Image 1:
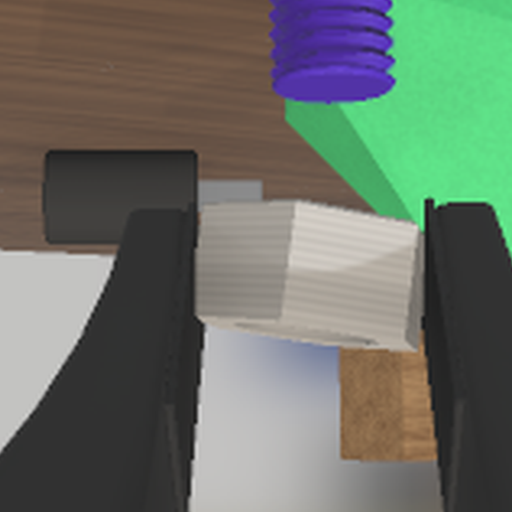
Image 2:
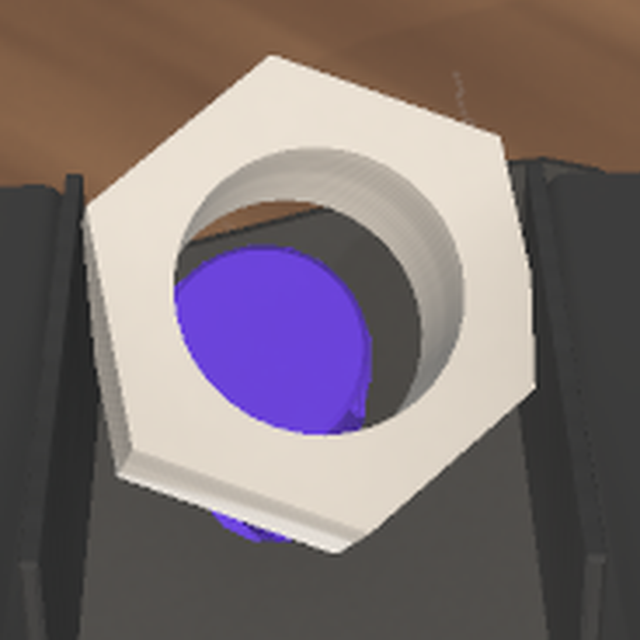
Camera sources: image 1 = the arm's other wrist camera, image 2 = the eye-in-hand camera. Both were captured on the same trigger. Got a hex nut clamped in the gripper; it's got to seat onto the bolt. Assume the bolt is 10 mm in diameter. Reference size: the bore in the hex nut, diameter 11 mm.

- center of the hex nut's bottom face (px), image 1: [320, 222]
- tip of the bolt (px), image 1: [333, 89]
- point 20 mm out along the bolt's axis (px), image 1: [339, 346]
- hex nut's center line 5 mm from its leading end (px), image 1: [312, 288]
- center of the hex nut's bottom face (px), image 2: [288, 331]
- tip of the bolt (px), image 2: [262, 347]
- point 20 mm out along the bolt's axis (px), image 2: [250, 249]
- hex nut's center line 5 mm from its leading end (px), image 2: [306, 307]
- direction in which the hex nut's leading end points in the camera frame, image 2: [-0.08, 0.19, 0.98]
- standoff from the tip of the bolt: 10.7 mm
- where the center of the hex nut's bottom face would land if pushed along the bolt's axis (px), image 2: [291, 376]
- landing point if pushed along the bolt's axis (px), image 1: [317, 85]
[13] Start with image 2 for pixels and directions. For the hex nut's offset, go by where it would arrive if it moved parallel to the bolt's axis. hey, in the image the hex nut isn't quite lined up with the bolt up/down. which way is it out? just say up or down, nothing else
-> down
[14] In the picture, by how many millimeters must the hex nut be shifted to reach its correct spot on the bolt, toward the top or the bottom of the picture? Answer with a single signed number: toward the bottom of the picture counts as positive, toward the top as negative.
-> -1.3 mm
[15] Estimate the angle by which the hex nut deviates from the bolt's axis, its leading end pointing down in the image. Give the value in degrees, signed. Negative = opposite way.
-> 0
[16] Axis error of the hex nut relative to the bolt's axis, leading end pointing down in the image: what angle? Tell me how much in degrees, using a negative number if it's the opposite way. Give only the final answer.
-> 0
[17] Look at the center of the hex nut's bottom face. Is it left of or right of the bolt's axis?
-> right
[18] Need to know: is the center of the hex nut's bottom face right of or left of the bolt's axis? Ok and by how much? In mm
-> right, 1.3 mm
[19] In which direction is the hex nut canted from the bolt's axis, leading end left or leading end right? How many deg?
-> left, 8°
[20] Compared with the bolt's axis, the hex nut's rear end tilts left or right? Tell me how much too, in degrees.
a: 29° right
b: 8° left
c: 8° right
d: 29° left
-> c
